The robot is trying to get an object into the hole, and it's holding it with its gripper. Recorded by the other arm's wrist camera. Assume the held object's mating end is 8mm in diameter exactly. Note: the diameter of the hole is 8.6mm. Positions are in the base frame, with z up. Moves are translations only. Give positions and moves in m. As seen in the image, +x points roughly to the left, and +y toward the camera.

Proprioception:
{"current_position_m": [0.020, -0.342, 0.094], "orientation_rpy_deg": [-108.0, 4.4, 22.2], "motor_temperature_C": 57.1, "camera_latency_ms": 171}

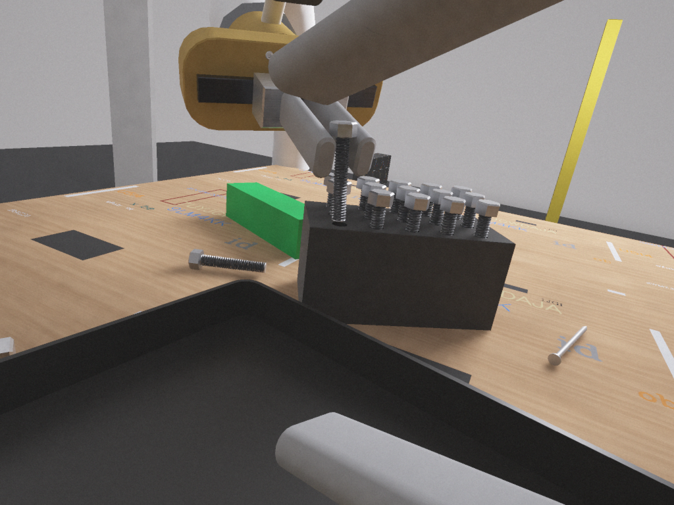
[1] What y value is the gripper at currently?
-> -0.342
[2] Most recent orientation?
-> [-108.0, 4.4, 22.2]
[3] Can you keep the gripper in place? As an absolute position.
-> [0.020, -0.342, 0.094]
